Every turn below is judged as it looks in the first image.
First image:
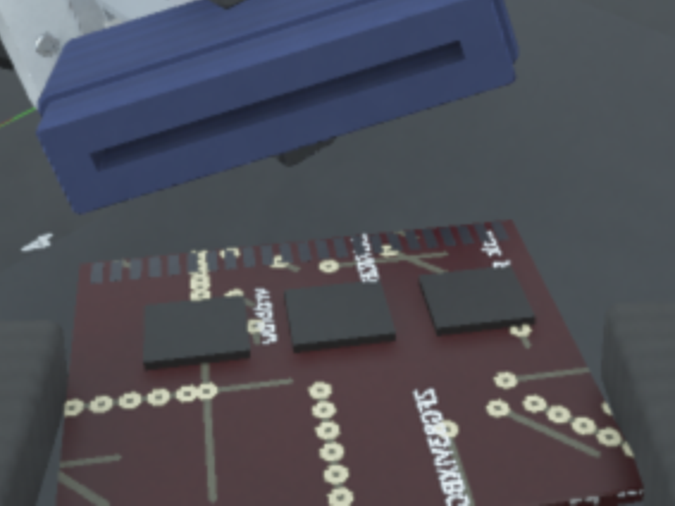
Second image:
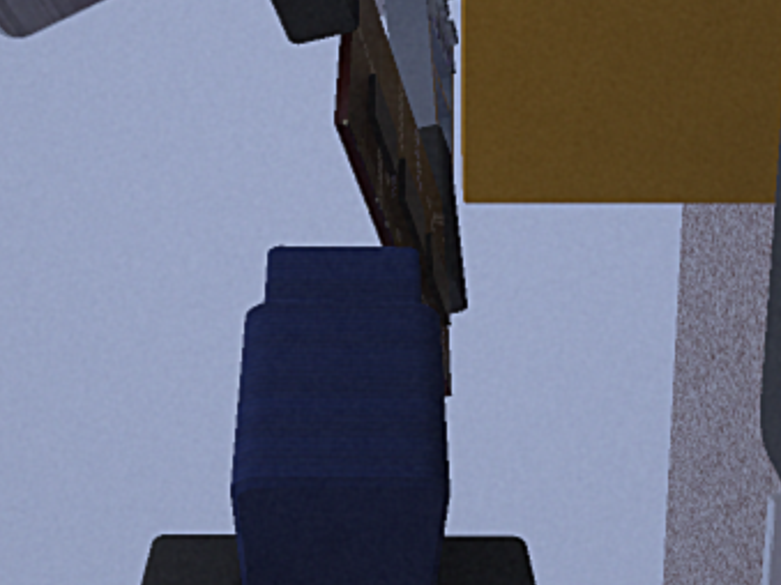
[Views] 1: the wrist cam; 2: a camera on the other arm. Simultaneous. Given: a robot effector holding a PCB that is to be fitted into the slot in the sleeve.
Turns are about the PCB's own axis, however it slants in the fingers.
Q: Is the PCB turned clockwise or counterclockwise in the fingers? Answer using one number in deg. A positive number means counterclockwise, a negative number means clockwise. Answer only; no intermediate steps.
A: 0
